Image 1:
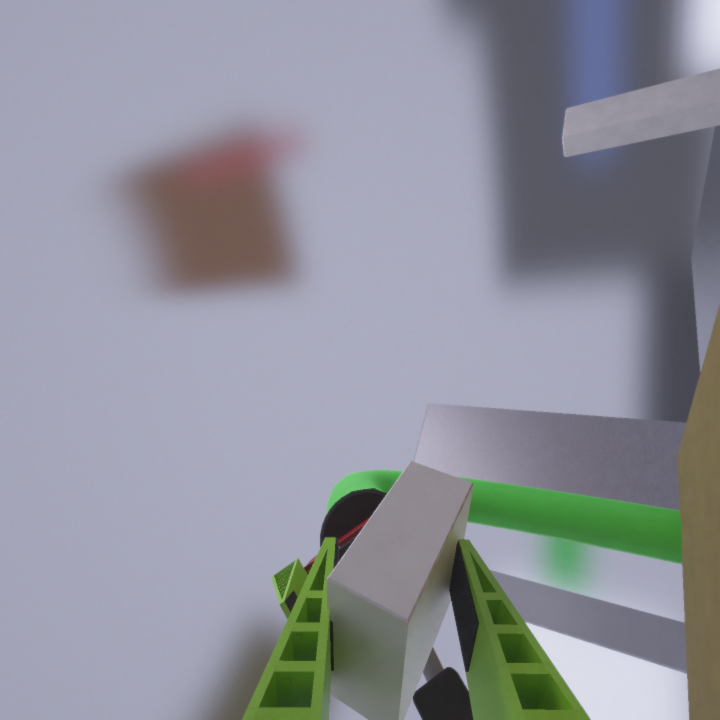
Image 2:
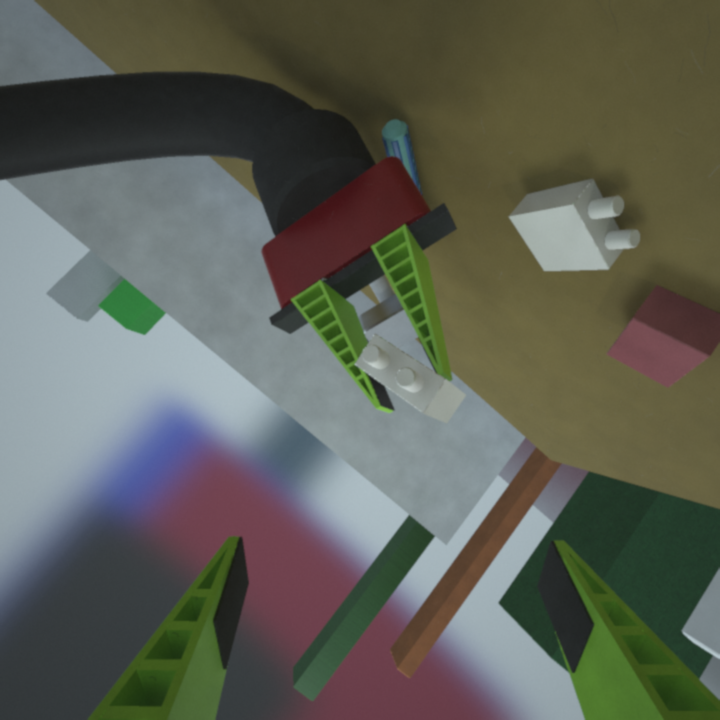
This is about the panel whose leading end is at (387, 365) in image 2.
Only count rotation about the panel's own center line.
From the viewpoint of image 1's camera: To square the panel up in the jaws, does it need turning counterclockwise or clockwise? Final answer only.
counterclockwise
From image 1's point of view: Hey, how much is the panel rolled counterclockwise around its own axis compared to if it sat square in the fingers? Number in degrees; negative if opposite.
-29
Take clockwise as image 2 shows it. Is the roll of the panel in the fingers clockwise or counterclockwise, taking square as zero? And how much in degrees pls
29° counterclockwise
